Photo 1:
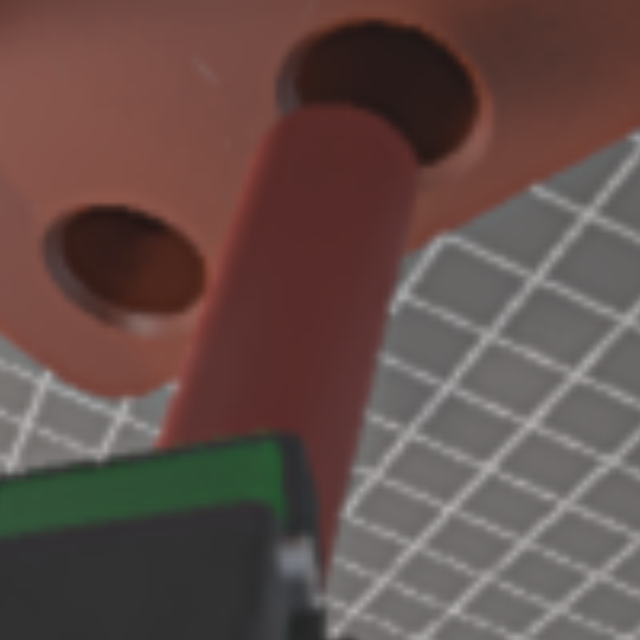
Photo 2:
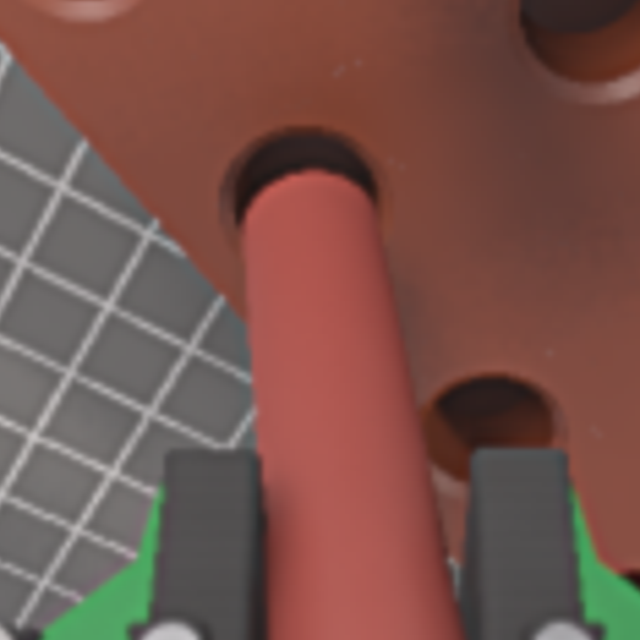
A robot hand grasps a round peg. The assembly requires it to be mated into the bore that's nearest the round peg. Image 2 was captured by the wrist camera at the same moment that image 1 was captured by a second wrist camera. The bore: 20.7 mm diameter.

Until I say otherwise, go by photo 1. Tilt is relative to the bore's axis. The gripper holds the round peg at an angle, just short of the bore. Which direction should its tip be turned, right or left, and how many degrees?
Right, 2.1 degrees

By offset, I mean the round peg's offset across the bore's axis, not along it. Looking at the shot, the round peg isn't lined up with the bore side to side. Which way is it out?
Left

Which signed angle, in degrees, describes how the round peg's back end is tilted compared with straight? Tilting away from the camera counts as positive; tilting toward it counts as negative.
-7.1°

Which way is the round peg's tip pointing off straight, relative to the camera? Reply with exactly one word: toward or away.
away
